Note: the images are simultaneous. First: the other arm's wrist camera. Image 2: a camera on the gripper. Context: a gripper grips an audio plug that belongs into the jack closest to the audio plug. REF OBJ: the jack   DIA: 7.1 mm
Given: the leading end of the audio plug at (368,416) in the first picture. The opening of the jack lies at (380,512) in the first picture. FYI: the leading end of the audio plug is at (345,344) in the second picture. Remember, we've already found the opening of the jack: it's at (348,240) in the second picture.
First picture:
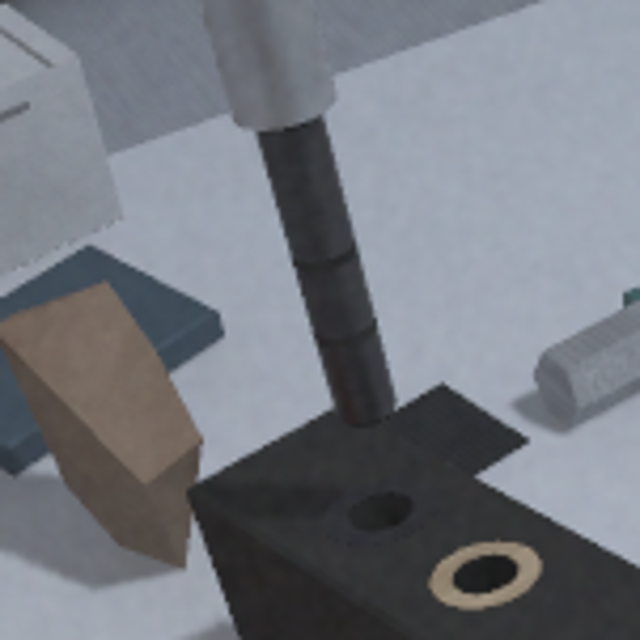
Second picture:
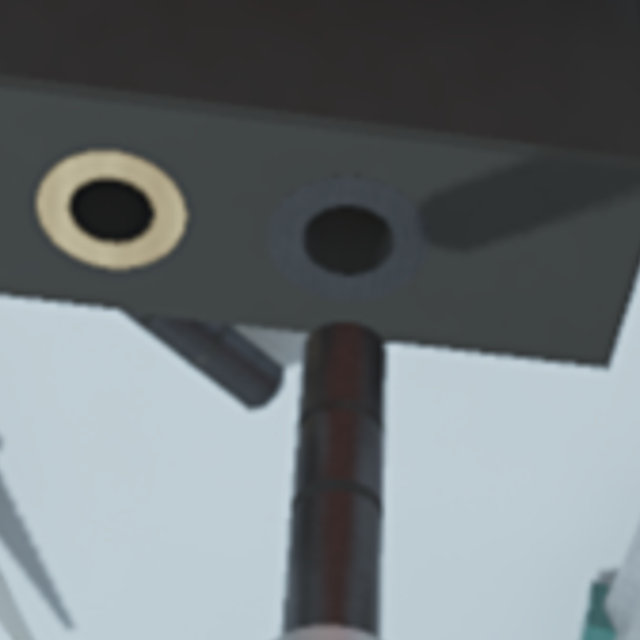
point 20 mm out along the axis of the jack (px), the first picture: (330,330)
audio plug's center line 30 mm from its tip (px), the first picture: (284,106)

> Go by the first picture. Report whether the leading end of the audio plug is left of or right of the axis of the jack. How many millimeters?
right, 1.4 mm

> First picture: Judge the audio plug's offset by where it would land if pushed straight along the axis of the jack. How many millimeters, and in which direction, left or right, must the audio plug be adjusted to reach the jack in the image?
1.4 mm, left
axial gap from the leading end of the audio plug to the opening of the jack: 10.0 mm

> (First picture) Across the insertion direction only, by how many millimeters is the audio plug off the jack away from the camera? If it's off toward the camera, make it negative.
+1.1 mm
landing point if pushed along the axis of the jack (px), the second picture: (349,258)
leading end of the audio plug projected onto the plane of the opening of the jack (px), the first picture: (392,503)
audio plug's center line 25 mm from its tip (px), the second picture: (332,611)

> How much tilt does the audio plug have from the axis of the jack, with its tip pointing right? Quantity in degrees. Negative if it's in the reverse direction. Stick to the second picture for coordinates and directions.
0.0
